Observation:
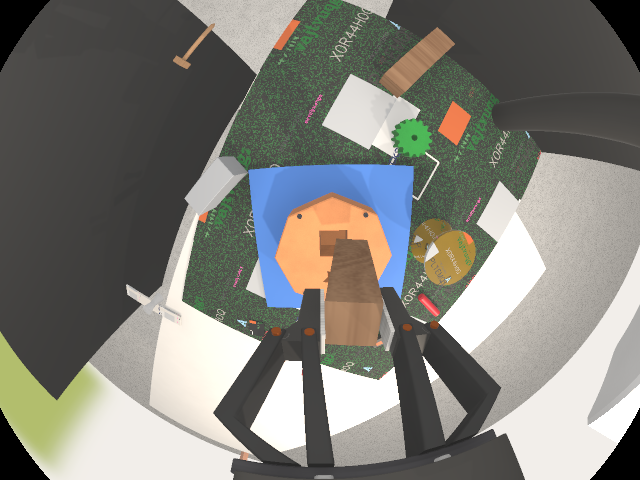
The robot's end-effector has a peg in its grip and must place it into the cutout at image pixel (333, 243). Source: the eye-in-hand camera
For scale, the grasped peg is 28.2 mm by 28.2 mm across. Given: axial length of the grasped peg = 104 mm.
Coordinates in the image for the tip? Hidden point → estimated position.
[351, 253]
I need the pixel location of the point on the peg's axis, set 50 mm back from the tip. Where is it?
[351, 278]
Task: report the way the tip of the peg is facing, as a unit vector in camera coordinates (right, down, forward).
[0.12, -0.29, 0.95]
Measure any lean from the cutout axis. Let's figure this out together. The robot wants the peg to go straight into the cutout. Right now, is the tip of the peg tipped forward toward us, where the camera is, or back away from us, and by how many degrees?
Back away from us, 4 degrees.
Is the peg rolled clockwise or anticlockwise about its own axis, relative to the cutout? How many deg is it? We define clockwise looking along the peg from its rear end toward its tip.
Clockwise, 2°
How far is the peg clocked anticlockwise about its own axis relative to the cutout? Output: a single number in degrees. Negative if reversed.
-2
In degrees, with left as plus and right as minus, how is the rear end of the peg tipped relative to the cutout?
+4°
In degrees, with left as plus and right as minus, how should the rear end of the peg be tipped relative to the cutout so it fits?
-4°
